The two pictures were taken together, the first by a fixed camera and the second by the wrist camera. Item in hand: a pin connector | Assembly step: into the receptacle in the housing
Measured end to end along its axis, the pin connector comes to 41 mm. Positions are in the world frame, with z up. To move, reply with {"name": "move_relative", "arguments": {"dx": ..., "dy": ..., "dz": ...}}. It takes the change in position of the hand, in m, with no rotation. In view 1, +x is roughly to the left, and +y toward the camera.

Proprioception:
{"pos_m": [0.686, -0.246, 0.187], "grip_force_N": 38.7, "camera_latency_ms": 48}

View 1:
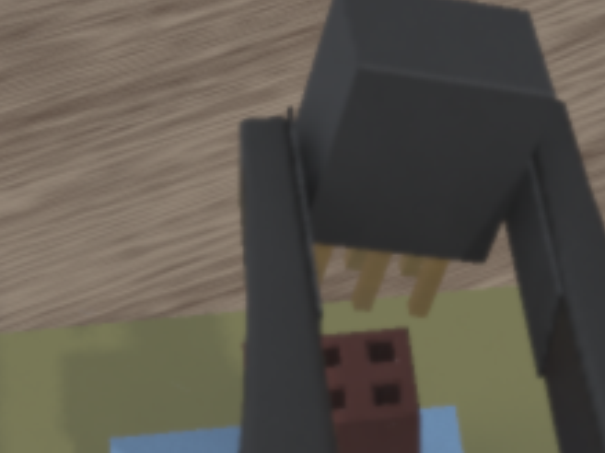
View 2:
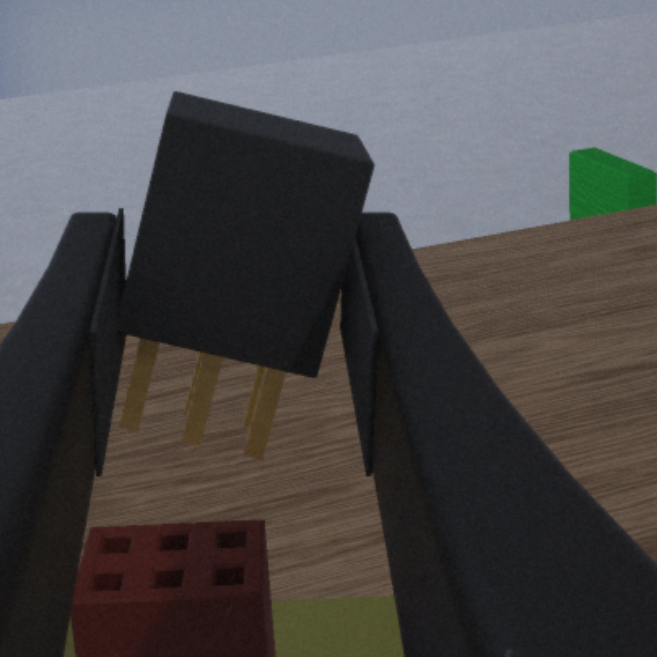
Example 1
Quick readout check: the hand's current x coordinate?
0.686
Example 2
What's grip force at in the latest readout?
38.7 N
